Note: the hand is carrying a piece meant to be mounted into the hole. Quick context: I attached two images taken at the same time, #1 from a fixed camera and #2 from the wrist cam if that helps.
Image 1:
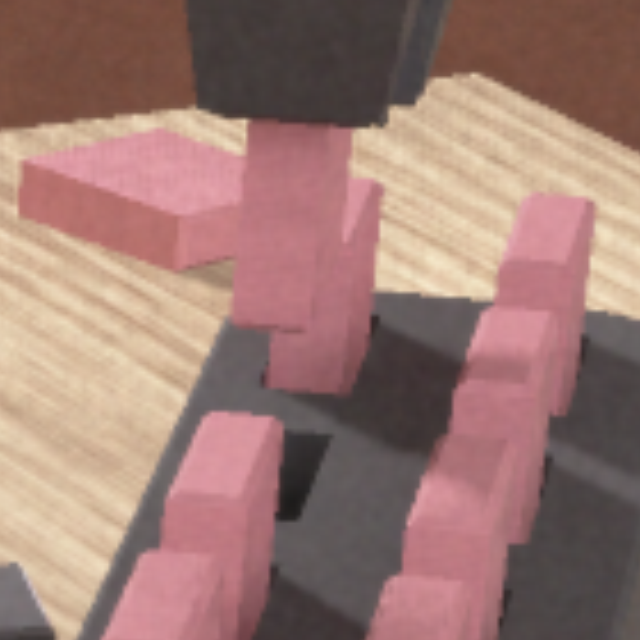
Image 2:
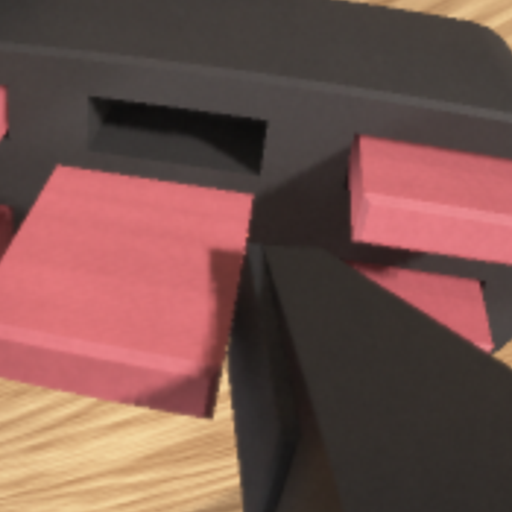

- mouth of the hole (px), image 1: (268, 473)
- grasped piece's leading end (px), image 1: (285, 295)
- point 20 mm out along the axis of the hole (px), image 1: (288, 259)
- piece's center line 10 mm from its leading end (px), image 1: (295, 187)
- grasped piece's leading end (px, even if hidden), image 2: (153, 201)
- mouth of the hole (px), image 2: (174, 135)
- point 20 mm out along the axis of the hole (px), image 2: (144, 216)
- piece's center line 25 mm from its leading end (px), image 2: (100, 346)
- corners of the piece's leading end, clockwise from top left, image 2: (67, 169), (244, 196), (239, 233), (67, 205)
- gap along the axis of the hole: 1.7 cm
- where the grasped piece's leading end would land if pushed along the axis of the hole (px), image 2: (176, 136)
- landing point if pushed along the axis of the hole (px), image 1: (268, 472)
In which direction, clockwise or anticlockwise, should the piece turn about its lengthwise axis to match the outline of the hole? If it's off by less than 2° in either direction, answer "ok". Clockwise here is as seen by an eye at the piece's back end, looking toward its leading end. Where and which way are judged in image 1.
ok
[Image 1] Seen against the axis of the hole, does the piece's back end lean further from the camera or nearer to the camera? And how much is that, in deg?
0°
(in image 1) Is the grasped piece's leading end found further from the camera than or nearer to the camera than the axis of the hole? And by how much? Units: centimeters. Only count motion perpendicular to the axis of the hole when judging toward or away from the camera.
0.0 cm
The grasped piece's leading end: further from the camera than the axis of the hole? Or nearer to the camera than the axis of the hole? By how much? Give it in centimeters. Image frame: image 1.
0.0 cm
